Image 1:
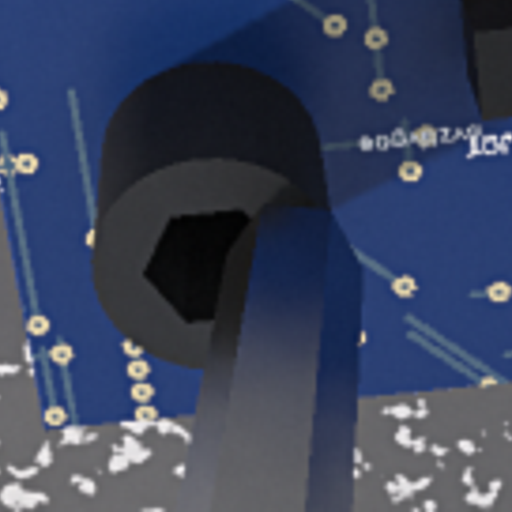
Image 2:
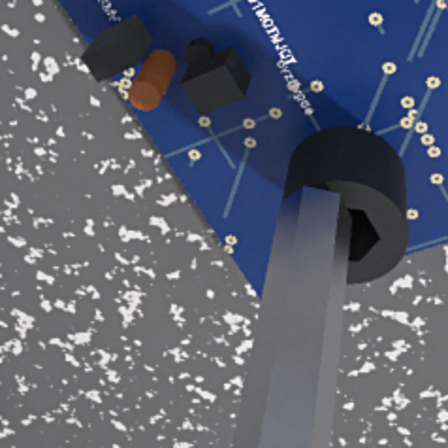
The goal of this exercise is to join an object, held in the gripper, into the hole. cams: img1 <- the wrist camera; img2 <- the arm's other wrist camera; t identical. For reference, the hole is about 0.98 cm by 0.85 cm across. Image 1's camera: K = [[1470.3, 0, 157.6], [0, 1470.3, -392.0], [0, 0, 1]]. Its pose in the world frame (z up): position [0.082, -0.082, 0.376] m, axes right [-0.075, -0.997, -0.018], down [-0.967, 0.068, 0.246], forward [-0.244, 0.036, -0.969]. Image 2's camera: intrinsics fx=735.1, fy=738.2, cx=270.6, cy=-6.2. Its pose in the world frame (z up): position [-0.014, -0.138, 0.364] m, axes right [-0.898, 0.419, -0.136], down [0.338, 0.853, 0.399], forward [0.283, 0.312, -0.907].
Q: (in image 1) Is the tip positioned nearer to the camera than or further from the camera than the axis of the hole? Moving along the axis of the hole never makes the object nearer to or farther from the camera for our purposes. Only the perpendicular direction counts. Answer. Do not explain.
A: nearer

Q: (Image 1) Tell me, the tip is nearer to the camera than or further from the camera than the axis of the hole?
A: nearer

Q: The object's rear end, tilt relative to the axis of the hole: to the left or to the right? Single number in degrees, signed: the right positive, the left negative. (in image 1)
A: -8

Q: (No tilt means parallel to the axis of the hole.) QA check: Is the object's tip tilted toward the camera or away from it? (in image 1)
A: The tip is tilted 6° away from the camera.

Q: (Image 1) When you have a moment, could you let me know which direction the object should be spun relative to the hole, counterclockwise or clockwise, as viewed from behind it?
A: Counterclockwise

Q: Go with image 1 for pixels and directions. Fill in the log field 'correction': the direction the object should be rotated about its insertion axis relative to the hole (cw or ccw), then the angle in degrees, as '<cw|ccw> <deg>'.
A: ccw 8
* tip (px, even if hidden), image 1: [295, 256]
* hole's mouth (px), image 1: [214, 266]
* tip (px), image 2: [316, 207]
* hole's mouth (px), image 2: [342, 234]
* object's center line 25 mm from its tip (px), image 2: [286, 410]
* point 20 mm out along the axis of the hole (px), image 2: [332, 370]
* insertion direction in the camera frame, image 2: [0.14, -0.40, 0.91]
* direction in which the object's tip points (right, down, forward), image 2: [0.17, -0.55, 0.82]
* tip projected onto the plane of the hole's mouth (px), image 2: [317, 203]
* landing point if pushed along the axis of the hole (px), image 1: [294, 249]

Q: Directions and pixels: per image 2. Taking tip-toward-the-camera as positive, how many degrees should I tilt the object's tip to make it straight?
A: -10 degrees

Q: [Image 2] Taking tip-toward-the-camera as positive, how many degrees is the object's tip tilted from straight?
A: 10 degrees
